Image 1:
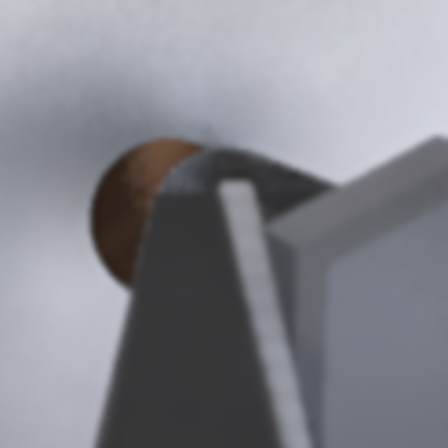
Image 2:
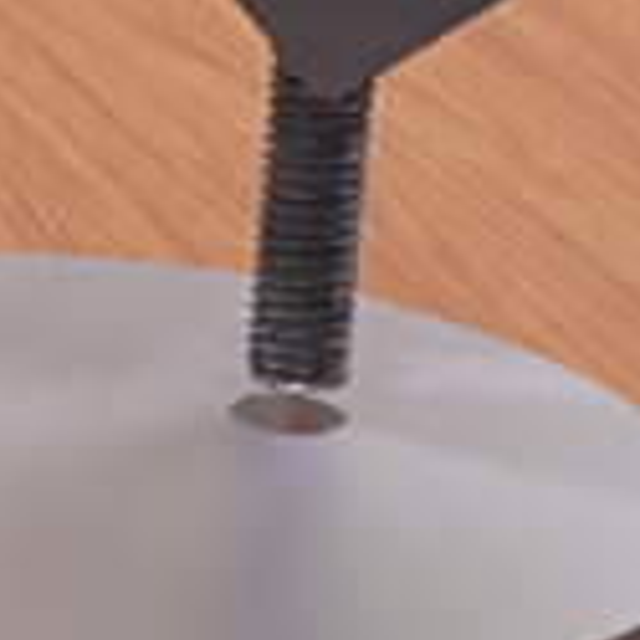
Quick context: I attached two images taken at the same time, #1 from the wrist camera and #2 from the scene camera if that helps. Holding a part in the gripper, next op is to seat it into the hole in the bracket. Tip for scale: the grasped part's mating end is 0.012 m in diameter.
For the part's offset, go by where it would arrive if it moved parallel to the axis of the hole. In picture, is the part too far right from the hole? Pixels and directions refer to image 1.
Yes

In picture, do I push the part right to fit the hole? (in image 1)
No

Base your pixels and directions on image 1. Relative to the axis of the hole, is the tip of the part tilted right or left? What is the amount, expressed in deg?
1° left

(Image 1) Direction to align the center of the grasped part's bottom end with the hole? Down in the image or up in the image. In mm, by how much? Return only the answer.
0.4 mm down

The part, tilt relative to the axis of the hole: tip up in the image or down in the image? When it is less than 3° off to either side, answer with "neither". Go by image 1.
neither
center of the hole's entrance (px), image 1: (171, 221)
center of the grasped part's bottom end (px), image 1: (225, 222)
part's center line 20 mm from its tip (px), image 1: (294, 260)
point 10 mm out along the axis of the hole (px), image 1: (197, 241)
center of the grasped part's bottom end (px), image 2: (297, 376)
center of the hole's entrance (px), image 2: (288, 413)
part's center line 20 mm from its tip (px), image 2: (311, 202)
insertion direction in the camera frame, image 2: [-0.09, 0.96, 0.25]
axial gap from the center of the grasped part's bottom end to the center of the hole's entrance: 3.1 mm
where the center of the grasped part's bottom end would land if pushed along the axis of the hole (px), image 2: (294, 403)
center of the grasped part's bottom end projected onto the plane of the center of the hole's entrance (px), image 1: (216, 216)

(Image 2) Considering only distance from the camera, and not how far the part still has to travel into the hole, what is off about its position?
It is too far from the camera
